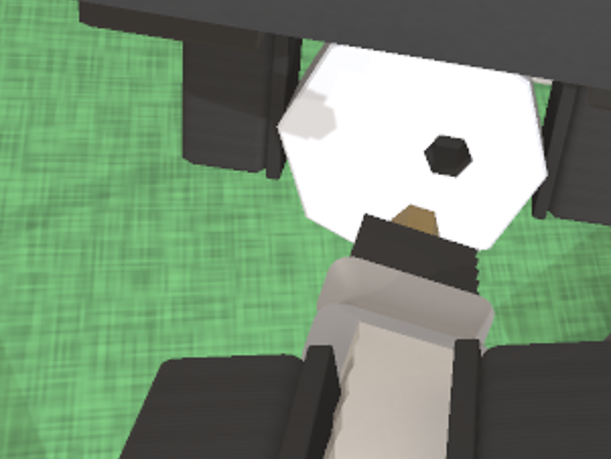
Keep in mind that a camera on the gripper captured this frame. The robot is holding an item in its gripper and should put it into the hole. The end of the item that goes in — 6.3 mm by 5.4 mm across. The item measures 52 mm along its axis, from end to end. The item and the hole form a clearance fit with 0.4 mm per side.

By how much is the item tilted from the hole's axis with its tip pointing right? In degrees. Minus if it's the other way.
-1

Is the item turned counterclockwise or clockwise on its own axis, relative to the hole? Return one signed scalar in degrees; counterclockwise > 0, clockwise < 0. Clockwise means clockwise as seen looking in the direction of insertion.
-9

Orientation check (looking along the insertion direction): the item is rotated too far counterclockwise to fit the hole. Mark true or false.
False

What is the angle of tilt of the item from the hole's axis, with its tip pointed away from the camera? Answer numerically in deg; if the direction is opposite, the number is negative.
7

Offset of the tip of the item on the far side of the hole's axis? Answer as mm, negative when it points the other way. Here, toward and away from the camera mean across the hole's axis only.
-1.1

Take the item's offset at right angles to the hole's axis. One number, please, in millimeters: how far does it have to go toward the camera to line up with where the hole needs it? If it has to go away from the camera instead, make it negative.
-1.1 mm
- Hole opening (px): [448, 156]
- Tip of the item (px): [415, 226]
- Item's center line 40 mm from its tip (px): [394, 415]
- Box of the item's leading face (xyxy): [391, 204, 439, 248]
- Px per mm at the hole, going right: 6.9
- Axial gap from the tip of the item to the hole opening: 22.4 mm
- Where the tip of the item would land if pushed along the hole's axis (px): [426, 146]
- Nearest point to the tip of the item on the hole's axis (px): [440, 236]
